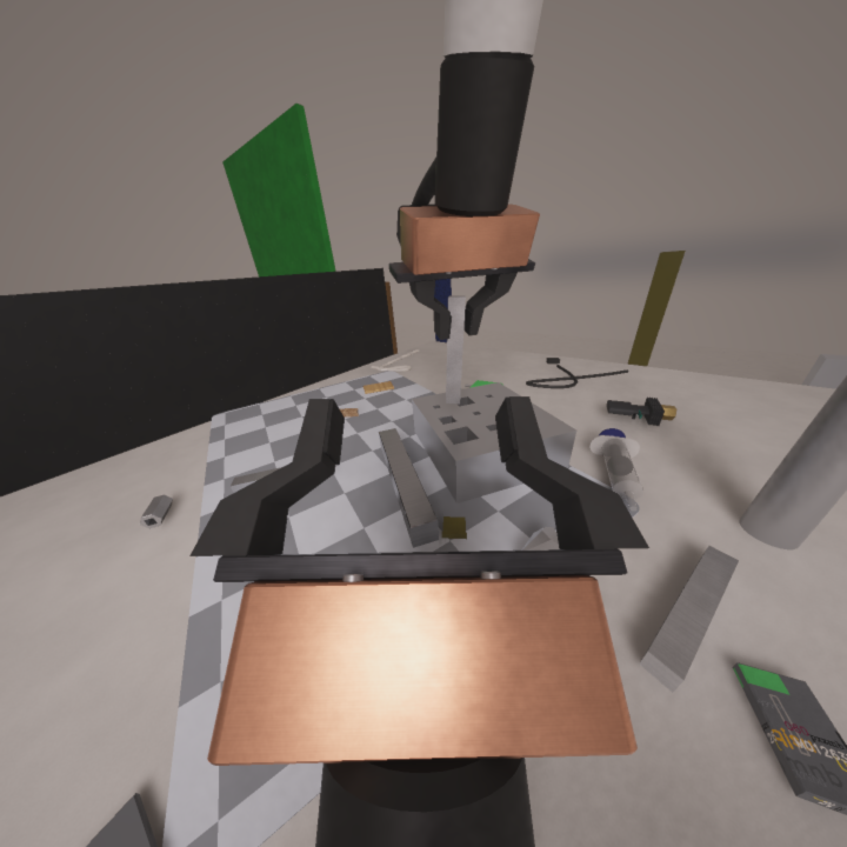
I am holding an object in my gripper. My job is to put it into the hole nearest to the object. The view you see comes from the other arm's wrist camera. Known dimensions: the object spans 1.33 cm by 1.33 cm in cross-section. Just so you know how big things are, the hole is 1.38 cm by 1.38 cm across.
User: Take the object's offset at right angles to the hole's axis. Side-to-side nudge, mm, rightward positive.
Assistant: -5.5 mm
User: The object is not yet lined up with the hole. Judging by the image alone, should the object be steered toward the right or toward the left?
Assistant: Toward the left
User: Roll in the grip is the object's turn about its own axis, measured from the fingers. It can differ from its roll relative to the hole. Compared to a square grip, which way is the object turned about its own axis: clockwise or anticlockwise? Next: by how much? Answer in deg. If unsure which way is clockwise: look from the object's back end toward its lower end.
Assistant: Hard to tell from this view: probably between 32° clockwise and 8° anticlockwise. I'd look again from closer, or from another side.
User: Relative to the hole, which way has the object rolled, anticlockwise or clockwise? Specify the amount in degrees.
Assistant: Can't tell exactly from this view: probably between 55° clockwise and 16° clockwise. A closer look or another angle would help.
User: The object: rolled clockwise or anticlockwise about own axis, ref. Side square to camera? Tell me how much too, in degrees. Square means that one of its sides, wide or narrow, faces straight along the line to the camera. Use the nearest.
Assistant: Hard to tell from this view: somewhere between 27° clockwise and 12° anticlockwise. A closer look or another angle would help.
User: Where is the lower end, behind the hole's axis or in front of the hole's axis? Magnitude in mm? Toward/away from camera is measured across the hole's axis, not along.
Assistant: Can't tell exactly from this view: somewhere between 7.0 mm in front and 4.0 mm behind. I'd look again from closer, or from another side.
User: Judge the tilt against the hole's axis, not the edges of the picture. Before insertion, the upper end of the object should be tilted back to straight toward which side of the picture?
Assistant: Left
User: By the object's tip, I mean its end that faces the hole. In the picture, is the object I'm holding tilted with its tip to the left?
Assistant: Yes
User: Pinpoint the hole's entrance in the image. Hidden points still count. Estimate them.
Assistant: (447, 419)
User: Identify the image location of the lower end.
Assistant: (453, 400)
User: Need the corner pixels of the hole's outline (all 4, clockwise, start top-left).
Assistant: (438, 417), (451, 415), (457, 421), (443, 424)
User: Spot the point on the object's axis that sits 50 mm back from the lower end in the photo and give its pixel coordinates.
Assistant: (455, 347)
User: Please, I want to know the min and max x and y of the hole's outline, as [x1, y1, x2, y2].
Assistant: [438, 415, 457, 424]
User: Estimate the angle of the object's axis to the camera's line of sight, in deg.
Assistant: 68°
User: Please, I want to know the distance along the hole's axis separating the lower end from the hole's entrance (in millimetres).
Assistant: 18.8 mm
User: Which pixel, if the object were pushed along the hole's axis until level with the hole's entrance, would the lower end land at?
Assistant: (453, 418)
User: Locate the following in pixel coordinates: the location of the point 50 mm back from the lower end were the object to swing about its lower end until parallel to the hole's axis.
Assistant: (451, 348)
